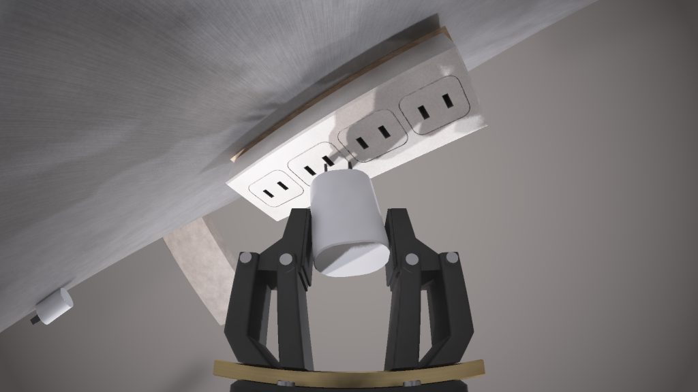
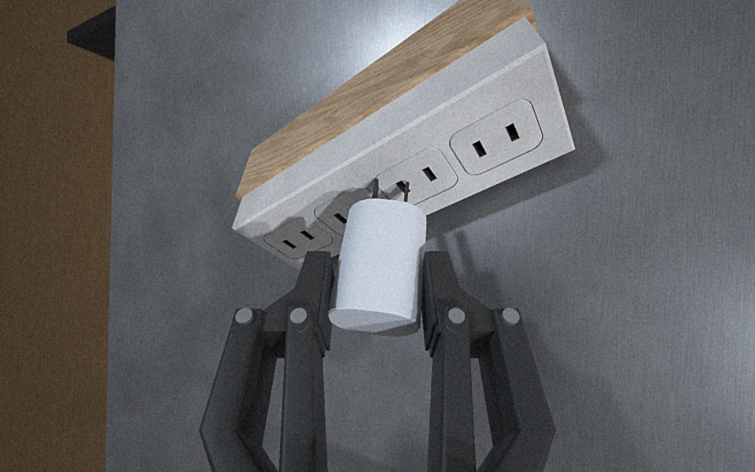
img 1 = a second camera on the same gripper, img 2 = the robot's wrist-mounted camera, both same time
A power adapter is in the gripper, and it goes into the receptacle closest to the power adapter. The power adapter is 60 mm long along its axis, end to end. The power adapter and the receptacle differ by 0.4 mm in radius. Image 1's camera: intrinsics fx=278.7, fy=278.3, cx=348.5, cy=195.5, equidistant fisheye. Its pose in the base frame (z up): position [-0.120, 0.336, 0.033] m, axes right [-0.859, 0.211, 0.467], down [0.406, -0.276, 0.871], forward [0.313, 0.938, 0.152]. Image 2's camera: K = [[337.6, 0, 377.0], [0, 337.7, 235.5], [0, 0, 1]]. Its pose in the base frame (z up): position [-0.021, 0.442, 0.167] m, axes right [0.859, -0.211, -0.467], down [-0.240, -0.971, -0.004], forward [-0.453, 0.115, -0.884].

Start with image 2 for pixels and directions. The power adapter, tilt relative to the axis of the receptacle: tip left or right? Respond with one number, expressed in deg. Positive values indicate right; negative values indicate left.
9

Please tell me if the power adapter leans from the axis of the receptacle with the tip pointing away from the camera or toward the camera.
toward

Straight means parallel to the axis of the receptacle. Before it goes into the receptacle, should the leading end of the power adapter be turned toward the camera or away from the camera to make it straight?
away

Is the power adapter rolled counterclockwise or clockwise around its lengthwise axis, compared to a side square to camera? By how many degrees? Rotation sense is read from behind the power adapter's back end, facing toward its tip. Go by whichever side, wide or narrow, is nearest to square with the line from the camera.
4 degrees counterclockwise

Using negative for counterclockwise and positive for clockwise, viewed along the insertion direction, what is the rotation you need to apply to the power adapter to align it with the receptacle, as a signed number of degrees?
-35°

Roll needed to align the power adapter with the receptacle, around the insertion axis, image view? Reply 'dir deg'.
ccw 35

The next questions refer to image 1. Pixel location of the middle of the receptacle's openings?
(318, 166)

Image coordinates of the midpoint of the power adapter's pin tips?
(337, 166)

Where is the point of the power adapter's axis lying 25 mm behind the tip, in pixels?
(342, 198)

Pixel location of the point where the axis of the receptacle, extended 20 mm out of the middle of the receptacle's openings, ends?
(315, 193)

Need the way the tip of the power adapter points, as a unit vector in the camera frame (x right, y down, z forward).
[-0.13, -0.68, 0.73]

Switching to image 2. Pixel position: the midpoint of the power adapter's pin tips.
(392, 184)

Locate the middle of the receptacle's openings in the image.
(416, 180)

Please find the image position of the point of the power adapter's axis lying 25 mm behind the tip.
(385, 233)

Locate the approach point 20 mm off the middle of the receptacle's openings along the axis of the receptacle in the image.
(420, 216)

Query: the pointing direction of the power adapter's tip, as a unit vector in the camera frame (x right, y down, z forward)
[0.13, -0.83, 0.54]

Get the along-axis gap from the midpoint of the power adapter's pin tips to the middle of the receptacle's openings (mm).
1.4

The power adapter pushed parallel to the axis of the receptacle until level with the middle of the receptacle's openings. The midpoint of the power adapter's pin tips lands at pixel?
(391, 182)

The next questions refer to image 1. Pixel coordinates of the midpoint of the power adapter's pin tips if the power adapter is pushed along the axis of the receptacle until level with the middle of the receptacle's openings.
(337, 165)
